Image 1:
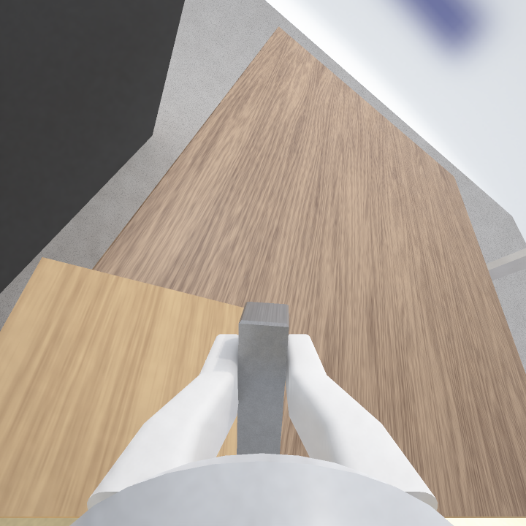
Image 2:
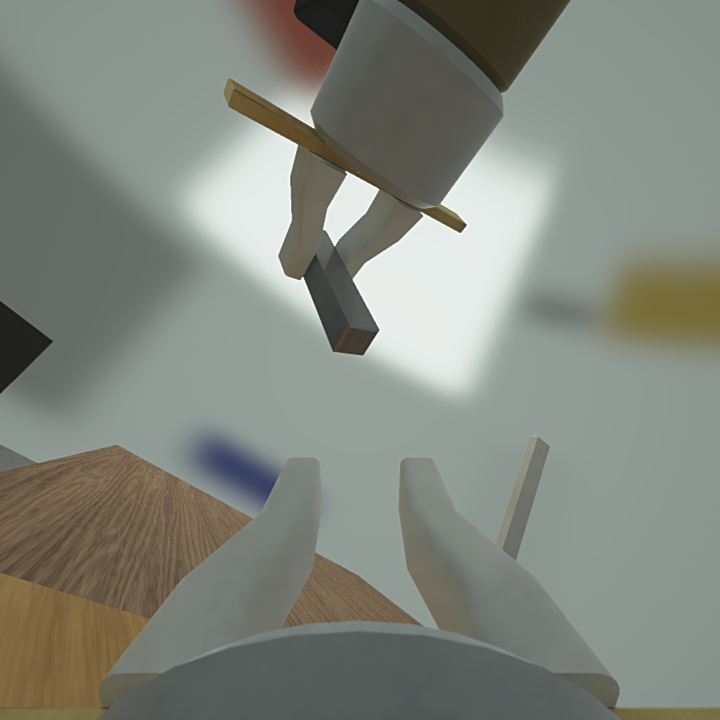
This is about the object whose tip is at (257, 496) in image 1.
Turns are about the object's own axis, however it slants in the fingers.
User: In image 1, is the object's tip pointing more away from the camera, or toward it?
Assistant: Away

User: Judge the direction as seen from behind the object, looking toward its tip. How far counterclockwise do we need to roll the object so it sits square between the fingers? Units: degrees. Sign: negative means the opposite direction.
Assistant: 4.5

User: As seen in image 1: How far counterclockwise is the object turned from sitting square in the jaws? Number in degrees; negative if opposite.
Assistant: -4.5

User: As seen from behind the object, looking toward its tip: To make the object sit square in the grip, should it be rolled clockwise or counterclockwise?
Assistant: Counterclockwise

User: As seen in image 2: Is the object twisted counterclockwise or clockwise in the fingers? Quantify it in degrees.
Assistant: Counterclockwise, 4.5°
